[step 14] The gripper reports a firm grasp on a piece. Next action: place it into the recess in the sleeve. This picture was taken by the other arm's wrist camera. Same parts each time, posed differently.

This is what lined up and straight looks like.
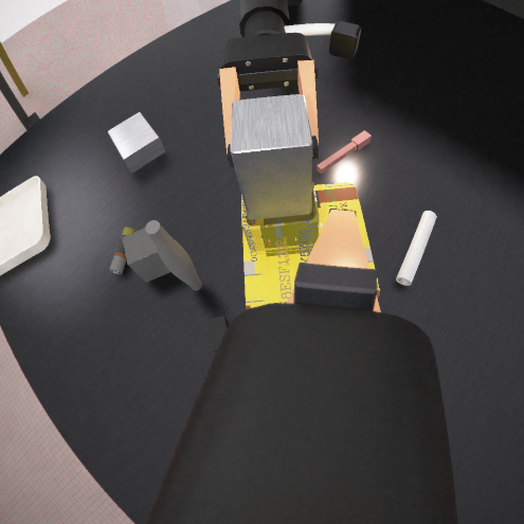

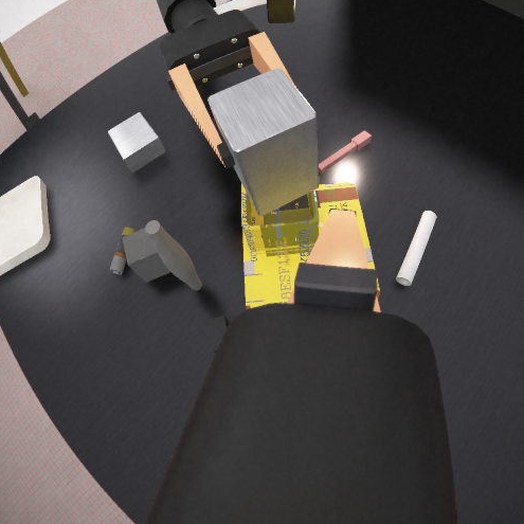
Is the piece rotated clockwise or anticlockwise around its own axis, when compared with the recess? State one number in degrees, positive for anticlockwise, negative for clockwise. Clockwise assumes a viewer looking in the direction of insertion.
21

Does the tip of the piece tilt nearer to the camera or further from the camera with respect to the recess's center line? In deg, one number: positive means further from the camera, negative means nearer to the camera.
5

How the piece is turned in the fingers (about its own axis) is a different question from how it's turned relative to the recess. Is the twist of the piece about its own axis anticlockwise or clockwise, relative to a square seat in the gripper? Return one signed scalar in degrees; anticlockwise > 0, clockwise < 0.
0

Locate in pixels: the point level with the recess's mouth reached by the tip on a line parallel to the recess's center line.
(278, 196)

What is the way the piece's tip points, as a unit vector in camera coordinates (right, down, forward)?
[0.05, 0.48, 0.88]

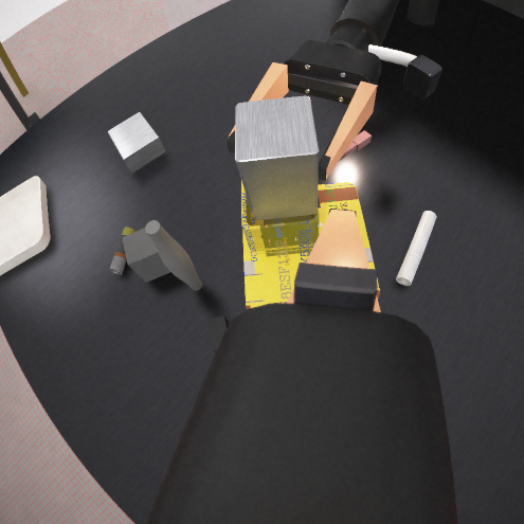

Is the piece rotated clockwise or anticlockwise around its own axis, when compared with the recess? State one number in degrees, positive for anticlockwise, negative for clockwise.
0

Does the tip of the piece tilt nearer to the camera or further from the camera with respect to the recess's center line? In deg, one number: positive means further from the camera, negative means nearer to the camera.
4

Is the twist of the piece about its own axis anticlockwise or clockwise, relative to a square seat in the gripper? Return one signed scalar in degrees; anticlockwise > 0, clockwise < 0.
29

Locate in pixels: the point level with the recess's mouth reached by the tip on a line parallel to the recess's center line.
(283, 193)

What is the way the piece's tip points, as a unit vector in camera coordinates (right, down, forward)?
[0.01, 0.50, 0.87]

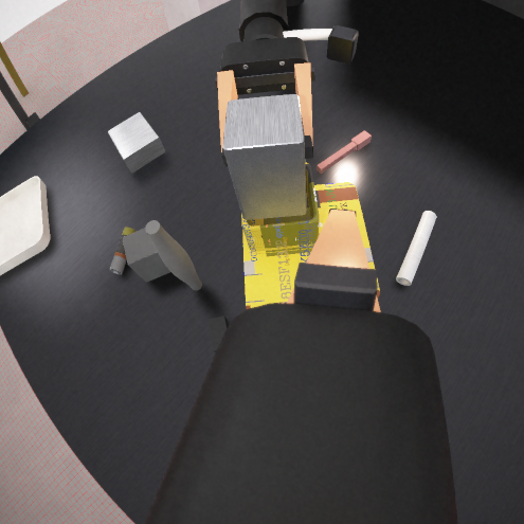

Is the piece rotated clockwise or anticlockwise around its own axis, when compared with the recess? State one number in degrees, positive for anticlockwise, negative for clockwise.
-1

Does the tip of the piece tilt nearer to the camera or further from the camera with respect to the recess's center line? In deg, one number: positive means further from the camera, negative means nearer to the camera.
-2

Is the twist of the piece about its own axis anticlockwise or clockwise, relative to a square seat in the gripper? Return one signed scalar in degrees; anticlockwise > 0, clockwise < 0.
-1

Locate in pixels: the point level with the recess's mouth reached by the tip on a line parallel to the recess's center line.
(273, 194)

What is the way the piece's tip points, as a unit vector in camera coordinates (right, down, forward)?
[0.02, 0.59, 0.80]

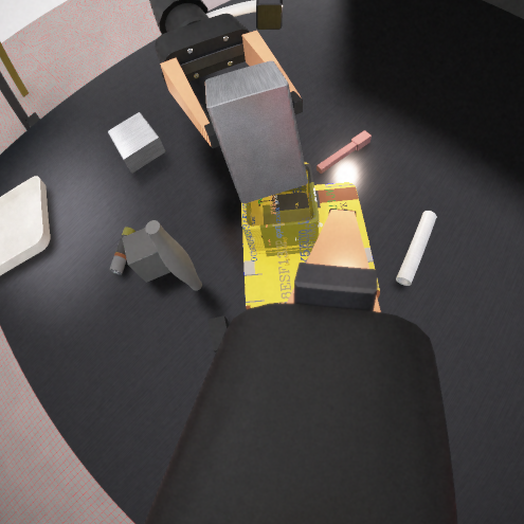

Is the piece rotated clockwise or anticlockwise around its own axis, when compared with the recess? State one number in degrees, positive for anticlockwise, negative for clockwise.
10

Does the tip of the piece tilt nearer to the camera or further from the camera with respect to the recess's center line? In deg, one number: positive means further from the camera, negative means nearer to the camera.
-14

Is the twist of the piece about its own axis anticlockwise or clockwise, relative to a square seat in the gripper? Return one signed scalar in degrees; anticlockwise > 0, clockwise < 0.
-13

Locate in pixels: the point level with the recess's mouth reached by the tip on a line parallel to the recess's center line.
(271, 194)

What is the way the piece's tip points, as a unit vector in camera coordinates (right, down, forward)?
[0.15, 0.72, 0.68]

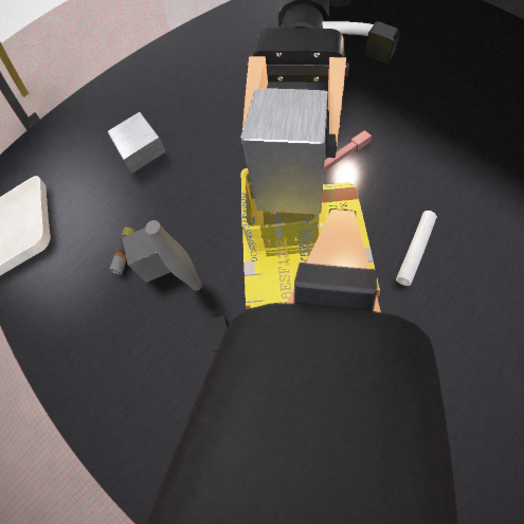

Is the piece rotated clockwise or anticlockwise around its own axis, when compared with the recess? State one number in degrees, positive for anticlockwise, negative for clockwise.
-11

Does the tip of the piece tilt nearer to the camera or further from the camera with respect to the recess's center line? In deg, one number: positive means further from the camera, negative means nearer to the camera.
0

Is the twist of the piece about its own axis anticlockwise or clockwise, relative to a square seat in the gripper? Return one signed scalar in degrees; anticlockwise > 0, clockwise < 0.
-2

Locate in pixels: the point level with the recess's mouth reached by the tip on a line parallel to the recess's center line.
(292, 193)

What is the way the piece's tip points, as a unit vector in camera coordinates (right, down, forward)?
[0.00, 0.56, 0.83]
